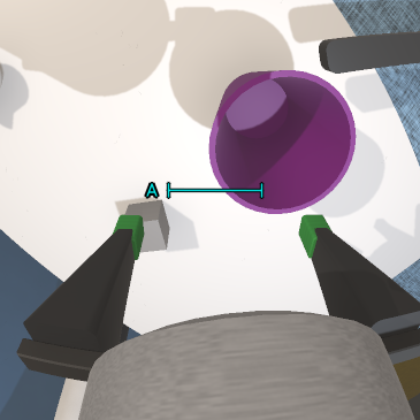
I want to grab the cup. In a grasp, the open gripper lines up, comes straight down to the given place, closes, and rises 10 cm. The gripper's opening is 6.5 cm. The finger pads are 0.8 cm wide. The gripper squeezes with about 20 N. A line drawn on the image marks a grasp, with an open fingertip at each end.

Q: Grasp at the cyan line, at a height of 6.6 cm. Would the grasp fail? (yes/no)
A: yes
